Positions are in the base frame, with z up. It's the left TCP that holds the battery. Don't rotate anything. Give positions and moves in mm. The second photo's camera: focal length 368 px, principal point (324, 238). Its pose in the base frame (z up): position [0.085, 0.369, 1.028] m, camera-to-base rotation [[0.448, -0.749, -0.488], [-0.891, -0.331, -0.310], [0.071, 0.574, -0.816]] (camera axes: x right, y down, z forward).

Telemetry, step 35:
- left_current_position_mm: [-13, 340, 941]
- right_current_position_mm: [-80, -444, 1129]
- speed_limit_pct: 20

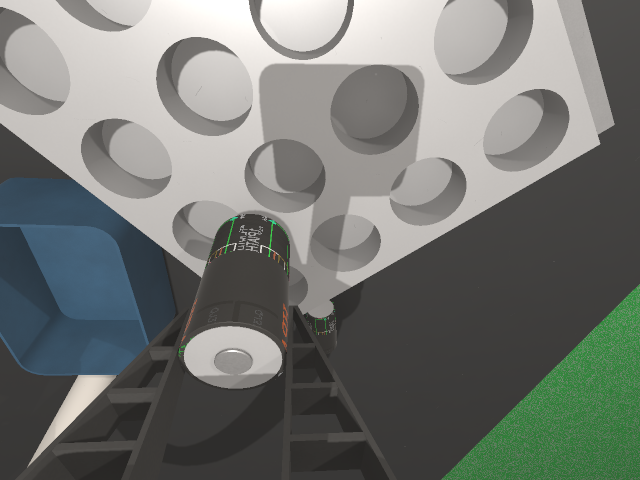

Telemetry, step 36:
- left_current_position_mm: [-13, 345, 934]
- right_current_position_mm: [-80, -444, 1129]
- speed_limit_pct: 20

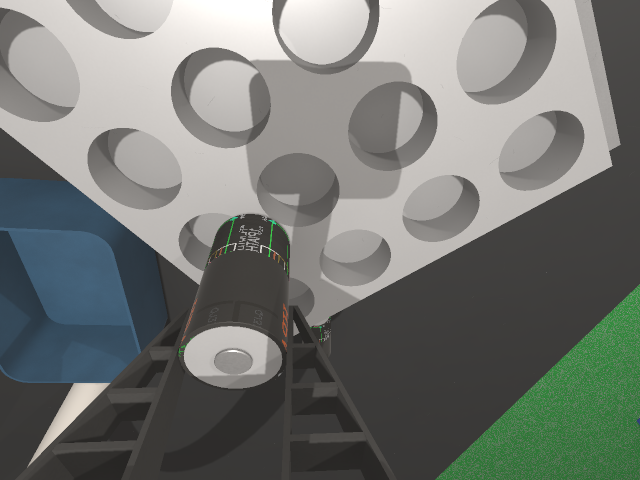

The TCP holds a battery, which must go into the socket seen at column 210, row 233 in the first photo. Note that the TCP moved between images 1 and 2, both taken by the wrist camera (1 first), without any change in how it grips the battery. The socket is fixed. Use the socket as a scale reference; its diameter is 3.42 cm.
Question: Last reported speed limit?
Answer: 20%
